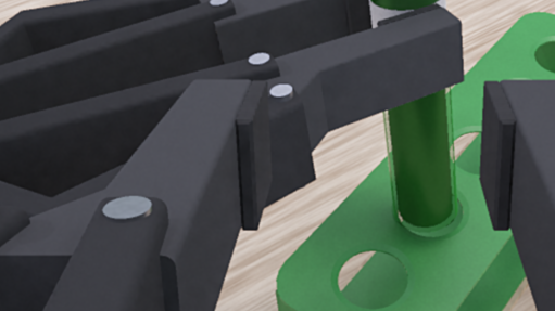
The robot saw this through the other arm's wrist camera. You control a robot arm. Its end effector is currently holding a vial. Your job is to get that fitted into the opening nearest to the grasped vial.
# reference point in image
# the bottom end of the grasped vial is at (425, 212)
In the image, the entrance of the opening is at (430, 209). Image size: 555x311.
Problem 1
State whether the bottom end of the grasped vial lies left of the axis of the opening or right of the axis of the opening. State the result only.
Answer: left

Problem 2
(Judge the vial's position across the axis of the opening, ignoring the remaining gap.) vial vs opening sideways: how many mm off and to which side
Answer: 1 mm, left

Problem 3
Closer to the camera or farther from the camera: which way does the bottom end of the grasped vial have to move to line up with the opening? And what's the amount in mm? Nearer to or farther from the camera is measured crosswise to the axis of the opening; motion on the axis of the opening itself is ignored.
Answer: 3 mm farther

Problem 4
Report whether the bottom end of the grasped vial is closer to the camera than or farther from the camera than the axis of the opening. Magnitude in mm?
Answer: 3 mm closer

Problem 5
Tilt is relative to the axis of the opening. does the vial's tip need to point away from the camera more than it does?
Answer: yes

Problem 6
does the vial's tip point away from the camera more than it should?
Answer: no

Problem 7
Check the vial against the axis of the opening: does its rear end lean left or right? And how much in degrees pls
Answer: 5.8 deg left

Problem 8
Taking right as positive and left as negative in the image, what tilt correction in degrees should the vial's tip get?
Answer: -5.8°

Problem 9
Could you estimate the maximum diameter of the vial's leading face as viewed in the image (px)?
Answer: 57

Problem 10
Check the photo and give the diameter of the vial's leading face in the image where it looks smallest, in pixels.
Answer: 38

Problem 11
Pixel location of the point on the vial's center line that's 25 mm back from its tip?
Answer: (420, 146)

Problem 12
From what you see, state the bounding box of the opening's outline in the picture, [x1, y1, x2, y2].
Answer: [398, 184, 463, 235]

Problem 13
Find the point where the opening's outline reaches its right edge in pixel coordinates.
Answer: (463, 211)

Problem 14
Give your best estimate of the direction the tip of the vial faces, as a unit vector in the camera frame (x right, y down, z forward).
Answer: [0.10, 0.84, 0.53]

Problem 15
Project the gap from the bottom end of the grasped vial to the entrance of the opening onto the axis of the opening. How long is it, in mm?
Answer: 2 mm

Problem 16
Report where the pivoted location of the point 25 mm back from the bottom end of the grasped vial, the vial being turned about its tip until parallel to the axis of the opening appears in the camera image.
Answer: (428, 155)

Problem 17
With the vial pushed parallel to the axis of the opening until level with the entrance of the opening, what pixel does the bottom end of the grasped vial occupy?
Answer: (425, 217)
